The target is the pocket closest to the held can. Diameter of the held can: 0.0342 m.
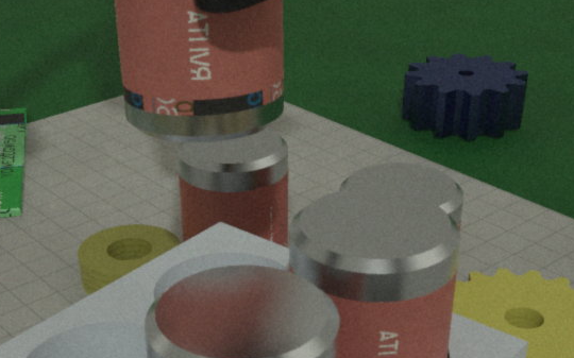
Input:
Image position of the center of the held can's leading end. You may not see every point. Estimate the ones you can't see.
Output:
(205, 119)

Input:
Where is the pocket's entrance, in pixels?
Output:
(226, 288)

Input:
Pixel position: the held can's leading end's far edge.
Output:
(204, 99)

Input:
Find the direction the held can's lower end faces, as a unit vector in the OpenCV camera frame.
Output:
[0.04, 0.88, 0.47]

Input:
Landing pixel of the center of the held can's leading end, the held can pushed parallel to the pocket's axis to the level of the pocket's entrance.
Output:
(213, 291)

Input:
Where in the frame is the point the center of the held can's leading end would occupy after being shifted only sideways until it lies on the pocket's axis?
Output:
(219, 117)

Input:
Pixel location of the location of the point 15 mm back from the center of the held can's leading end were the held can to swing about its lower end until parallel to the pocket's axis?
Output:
(202, 52)

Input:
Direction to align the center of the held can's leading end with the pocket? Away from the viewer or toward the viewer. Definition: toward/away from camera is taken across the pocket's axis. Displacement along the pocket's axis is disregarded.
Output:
Away

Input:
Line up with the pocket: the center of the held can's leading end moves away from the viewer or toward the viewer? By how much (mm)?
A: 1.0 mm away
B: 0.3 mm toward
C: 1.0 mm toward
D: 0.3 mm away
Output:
A

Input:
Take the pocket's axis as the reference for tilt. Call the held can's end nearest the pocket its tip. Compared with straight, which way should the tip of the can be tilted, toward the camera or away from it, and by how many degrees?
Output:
Away from the camera, 5°

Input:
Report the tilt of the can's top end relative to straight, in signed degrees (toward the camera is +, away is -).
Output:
-5°

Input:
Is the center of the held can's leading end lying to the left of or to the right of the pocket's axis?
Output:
Left

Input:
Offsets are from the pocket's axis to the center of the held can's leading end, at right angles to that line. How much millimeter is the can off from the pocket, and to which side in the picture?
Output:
3.2 mm to the left
